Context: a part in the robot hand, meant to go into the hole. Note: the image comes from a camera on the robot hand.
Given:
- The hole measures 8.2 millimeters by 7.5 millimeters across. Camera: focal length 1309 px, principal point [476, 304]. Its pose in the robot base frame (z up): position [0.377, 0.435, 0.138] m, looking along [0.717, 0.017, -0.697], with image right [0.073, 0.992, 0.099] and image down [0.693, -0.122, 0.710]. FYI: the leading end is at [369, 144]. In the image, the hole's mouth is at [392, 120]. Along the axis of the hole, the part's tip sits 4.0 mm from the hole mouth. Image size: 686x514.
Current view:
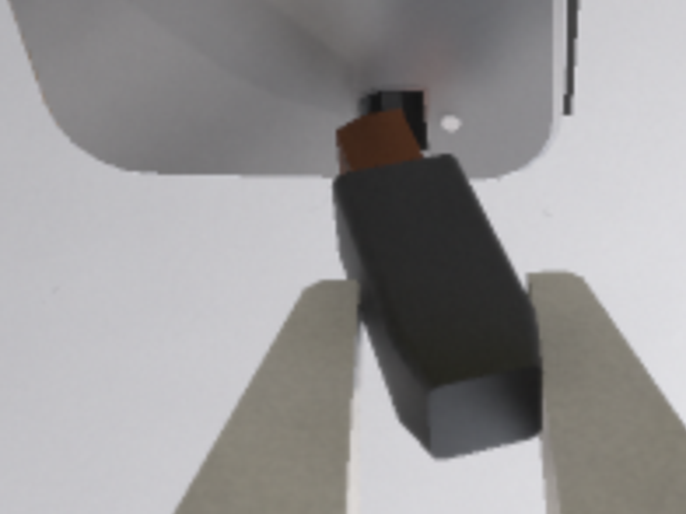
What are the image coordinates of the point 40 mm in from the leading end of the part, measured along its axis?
[476, 391]
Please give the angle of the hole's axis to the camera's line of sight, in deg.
39°
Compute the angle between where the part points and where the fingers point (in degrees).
15°
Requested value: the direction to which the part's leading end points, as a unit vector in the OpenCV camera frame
[-0.29, -0.63, 0.72]
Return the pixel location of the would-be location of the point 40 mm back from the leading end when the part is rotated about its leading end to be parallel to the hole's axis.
[303, 431]
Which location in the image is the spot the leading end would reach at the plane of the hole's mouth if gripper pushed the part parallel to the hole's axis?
[374, 121]
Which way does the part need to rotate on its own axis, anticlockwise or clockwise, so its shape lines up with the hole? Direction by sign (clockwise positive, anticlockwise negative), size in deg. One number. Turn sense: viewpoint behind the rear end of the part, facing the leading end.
-2
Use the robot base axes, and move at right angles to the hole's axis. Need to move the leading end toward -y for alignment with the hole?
no
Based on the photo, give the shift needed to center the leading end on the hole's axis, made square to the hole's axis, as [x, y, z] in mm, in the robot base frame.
[-0.1, 2.0, 0.4]
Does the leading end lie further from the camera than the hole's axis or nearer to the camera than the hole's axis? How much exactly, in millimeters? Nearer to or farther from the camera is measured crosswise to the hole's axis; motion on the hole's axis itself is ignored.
further, 0.7 mm
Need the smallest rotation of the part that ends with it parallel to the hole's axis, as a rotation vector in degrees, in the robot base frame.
[22, 3, 1]
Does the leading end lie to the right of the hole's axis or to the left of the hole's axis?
left
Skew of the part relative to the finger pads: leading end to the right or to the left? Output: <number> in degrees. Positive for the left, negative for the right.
14
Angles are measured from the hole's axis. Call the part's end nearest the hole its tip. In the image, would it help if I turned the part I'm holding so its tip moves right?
Yes
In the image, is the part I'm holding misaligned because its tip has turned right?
No
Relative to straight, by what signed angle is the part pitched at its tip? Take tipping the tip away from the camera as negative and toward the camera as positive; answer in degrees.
-10°
